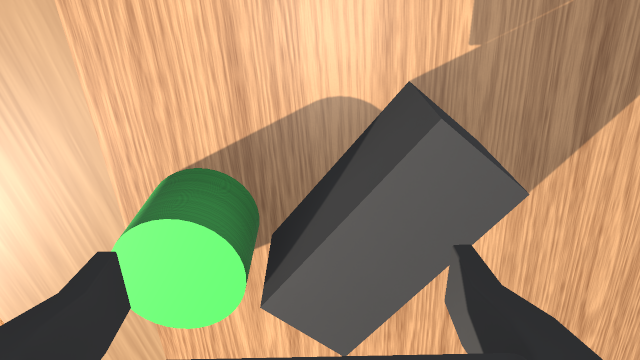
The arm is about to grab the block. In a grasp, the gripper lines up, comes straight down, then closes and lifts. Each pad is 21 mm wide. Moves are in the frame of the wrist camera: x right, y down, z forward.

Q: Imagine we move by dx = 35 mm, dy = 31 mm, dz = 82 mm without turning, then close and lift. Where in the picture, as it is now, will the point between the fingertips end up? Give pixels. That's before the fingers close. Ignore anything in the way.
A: [370, 303]

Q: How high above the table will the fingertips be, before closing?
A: 26 mm

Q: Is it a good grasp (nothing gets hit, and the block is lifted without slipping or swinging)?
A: No

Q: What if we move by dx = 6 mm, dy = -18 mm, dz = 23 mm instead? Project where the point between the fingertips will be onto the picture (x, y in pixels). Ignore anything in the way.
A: [308, 211]

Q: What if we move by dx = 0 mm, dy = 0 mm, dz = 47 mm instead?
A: [295, 252]
